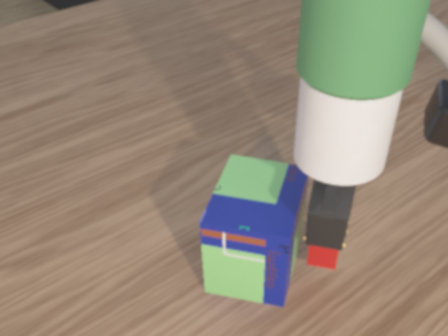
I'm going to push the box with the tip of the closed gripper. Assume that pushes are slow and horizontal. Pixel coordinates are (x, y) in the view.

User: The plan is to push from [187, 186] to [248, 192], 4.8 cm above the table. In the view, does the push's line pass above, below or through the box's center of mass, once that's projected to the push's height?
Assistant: Above it

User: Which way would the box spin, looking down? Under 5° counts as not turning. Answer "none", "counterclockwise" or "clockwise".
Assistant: clockwise
